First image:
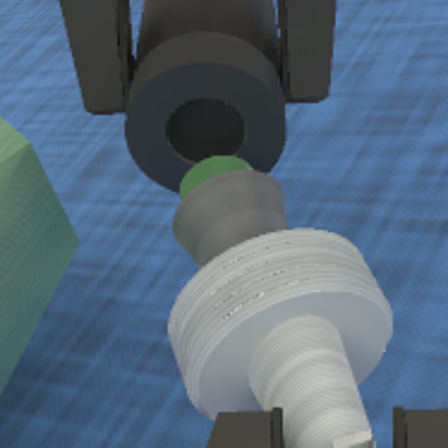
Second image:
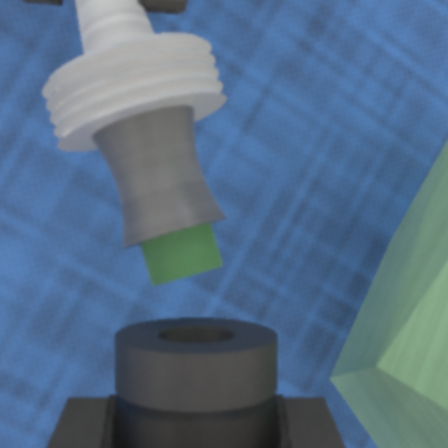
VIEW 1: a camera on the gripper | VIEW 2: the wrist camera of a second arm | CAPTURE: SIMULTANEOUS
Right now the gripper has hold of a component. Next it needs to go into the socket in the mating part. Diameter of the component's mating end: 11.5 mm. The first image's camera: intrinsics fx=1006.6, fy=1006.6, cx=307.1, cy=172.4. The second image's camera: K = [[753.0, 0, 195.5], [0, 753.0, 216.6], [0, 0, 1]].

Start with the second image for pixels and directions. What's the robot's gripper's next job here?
Swing the component's back end 16° right and 8° closer to the camera, pivoting on its leading end. Move the component 0.12 cm right and 0.38 cm closer to the camera. Then push it straight in.
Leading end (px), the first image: (216, 184)
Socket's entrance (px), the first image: (206, 133)
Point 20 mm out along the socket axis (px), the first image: (203, 213)
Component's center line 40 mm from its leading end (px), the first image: (311, 398)
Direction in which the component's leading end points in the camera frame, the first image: [-0.35, -0.64, 0.69]
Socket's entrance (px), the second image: (196, 333)
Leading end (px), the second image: (187, 276)
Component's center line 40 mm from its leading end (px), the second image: (116, 32)
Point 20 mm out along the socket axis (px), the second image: (196, 200)
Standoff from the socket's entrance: 0.81 cm
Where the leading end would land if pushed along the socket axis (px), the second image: (187, 328)
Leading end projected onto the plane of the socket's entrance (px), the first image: (216, 153)
